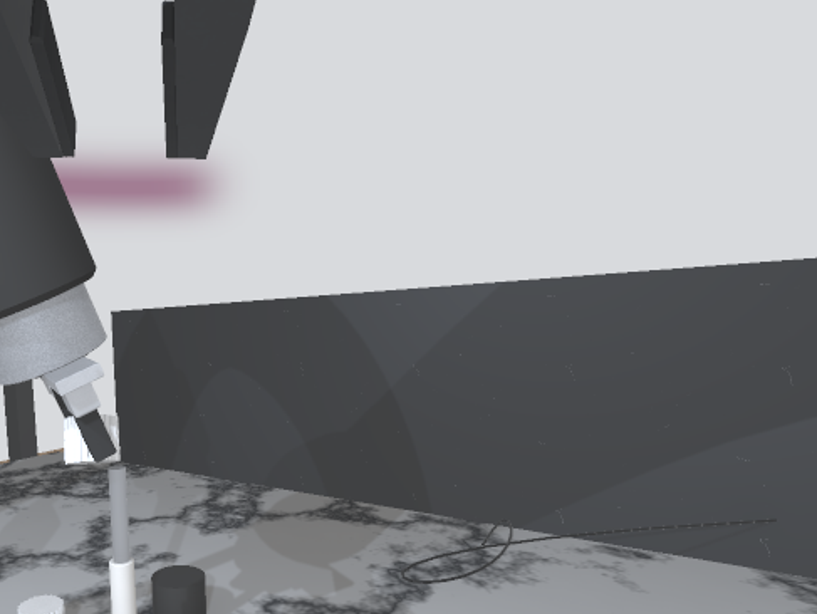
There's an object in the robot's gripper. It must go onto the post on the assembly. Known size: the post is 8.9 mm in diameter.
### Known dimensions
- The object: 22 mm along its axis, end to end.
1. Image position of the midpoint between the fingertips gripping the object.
(95,446)
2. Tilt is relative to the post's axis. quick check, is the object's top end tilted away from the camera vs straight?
yes
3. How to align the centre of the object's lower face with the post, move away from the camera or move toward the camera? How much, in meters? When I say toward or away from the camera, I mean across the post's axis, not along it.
Can't tell exactly from this view: probably between 0.0000 m and 0.0160 m away. A closer look or another angle would help.
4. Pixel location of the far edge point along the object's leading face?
(93,463)
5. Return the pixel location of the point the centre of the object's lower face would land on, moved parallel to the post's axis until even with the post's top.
(93,470)
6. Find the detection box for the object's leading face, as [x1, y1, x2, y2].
[67, 460, 118, 464]
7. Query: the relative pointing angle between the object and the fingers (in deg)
33°
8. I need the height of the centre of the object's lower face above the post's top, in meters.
0.0041 m
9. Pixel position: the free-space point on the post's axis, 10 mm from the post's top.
(115,448)
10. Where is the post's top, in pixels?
(116,467)
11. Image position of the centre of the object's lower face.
(93,462)
